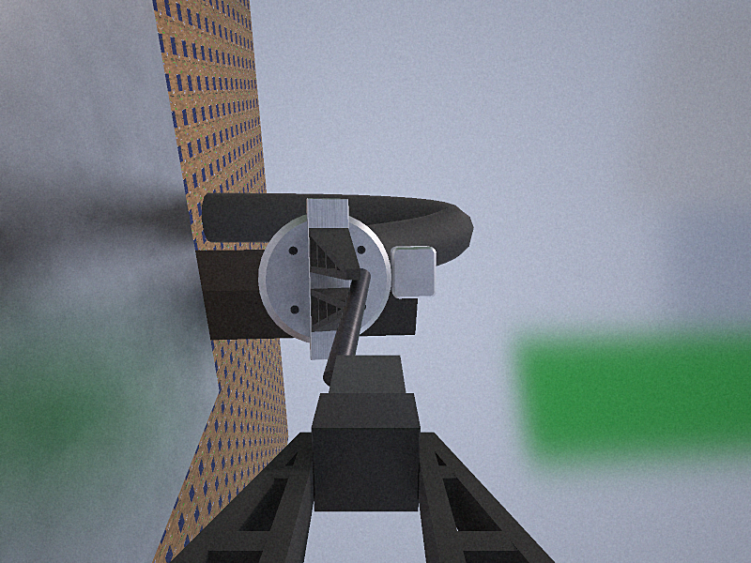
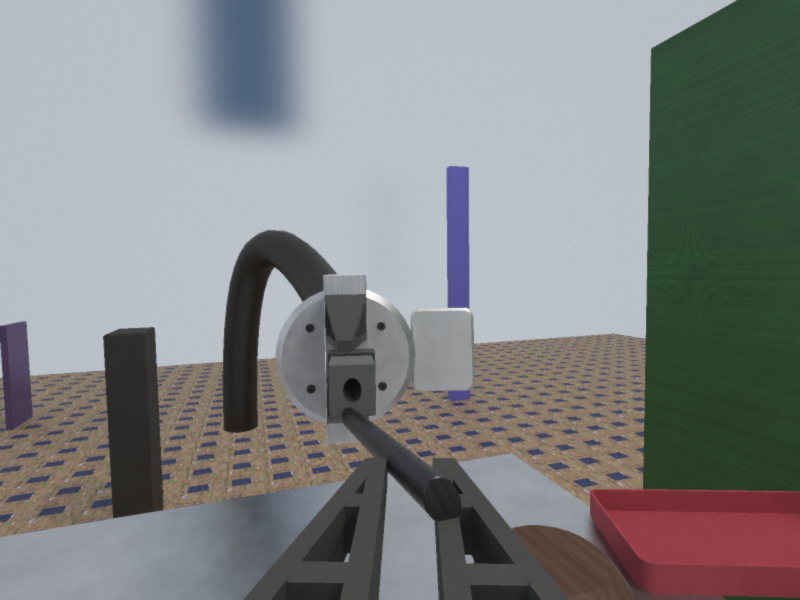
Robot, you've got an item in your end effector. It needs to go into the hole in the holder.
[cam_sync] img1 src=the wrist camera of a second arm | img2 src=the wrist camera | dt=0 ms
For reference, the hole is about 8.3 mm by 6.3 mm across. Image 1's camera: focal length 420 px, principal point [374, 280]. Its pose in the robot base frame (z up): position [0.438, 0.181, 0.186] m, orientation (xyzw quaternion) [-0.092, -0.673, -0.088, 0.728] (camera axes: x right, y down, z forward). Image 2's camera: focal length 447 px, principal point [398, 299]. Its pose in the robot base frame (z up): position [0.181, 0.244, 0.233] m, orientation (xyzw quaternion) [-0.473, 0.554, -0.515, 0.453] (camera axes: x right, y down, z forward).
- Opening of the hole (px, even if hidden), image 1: [368, 380]
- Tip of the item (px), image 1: [336, 380]
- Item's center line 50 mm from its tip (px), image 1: [355, 303]
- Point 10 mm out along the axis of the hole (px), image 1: [369, 365]
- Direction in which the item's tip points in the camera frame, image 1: [-0.07, 0.39, -0.92]
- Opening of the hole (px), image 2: [352, 390]
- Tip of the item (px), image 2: [351, 418]
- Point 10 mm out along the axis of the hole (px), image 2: [352, 396]
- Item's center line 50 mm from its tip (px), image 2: [391, 454]
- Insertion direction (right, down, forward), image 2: [-0.11, 0.02, 0.99]
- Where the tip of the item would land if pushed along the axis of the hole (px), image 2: [351, 418]
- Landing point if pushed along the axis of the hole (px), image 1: [335, 381]
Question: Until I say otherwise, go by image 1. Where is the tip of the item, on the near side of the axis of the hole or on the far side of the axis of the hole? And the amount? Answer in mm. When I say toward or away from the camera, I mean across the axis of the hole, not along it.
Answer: Far side, 2 mm
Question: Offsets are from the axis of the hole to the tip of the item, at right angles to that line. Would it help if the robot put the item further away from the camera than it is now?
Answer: No
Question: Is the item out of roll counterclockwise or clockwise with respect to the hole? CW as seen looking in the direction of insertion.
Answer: Counterclockwise
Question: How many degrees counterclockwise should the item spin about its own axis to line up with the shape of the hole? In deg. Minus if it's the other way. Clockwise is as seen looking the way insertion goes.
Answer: -26
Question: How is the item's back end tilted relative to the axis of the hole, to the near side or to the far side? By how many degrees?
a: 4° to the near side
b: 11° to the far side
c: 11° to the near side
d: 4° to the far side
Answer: c
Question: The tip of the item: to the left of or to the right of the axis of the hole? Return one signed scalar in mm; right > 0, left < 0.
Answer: -9
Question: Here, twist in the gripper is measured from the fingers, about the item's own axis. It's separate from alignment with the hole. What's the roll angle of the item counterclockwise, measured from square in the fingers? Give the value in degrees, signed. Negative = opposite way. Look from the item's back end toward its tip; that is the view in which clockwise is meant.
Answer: 28
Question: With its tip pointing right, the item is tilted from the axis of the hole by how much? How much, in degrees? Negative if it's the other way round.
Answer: -3
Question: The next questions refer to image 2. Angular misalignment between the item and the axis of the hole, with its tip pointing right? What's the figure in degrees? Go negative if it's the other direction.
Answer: -10
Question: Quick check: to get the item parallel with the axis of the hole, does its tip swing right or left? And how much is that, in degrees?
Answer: Right, 10°
